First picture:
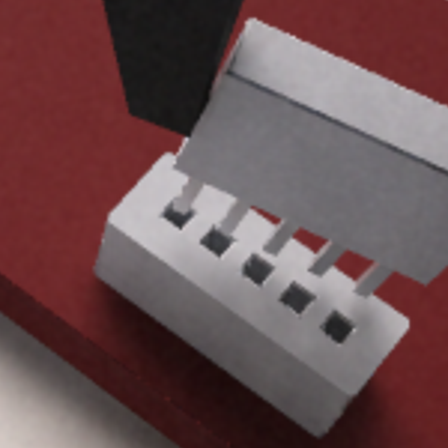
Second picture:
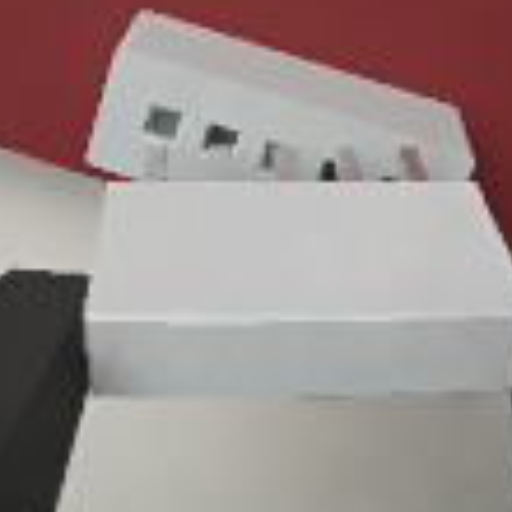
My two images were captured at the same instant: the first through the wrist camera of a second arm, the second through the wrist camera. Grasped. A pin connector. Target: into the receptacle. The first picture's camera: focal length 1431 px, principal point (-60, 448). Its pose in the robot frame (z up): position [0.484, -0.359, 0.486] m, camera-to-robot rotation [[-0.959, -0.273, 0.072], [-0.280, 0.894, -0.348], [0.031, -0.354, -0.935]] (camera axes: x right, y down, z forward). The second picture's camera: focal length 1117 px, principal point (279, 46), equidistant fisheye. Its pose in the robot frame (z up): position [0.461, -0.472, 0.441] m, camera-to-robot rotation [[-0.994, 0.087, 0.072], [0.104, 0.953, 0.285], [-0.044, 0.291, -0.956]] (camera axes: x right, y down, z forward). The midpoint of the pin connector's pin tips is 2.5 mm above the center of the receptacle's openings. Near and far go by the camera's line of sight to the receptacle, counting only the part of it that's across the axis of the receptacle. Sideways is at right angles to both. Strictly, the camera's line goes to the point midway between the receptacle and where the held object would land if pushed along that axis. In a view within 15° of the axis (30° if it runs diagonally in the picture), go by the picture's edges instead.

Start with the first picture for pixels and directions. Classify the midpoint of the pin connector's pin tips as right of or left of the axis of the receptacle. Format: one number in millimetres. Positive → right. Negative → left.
0.2
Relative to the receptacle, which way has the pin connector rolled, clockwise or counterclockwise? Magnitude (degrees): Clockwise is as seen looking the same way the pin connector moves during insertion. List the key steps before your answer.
Across its leading end, its midline runs from (174, 202) to (368, 292)
Matched to the receptacle, that would run from (188, 180) to (355, 314)
So it's rolled about 16° counterclockwise
So: 16° counterclockwise
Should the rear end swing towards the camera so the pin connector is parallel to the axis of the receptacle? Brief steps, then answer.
Leading end at (271, 247)
20 mm back along its center line: (345, 156)
If it were straight, that would be at (326, 138)
The difference has a component of 7.3 px towards the camera
At about 9.43 px/mm, that's 7.3 / 9.43 = 0.8 mm
Its rear end leans asin(0.8 / 20) = 2° that way, so its leading end points away from the camera
So: No
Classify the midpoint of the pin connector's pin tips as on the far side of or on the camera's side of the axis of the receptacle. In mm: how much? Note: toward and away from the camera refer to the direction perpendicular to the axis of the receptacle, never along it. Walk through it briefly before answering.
The first picture: leading end at (271, 247), receptacle at (257, 270)
The second picture: leading end at (282, 155), receptacle at (279, 161)
Let g be the gap along the axis, d the offset away from the first picture's camera, and s the offset to the right in the first picture
s ≈ 0.2 mm
In the first picture it looks 2.7 mm out along the axis: 0.52 g + 0.86 d = 2.7
In the second picture it looks -0.5 mm out along the axis: 0.39 g - 0.92 d = -0.5
Solving: g = 2.5 mm, d = 1.6 mm
So: 1.6 mm to the far side
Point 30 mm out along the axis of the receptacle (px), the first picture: (342, 102)
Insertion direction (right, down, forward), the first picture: [-0.03, 0.35, 0.93]
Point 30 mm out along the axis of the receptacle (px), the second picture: (257, 355)
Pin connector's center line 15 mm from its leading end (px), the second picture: (295, 247)
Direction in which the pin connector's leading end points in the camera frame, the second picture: [-0.06, -0.34, 0.94]
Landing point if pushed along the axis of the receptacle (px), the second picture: (283, 143)
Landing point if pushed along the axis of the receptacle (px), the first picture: (265, 259)
